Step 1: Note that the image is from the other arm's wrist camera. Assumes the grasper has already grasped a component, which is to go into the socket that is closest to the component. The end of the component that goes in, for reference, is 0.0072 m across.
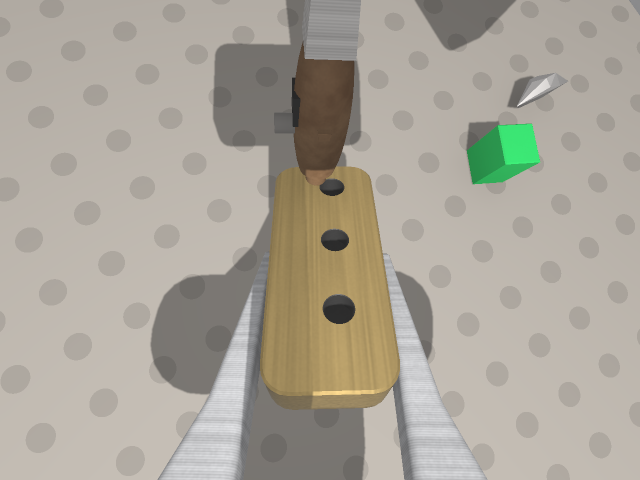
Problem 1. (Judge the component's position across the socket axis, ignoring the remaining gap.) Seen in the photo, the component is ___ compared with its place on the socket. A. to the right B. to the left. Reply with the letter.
B
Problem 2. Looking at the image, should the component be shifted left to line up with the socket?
No
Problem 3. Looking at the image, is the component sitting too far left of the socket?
Yes
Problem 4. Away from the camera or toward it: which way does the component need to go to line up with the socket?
toward
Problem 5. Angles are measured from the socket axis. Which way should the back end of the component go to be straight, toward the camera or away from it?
Away from the camera, by 6°.
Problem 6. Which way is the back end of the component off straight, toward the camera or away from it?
Toward the camera, by 6°.
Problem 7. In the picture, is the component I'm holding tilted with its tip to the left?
Yes
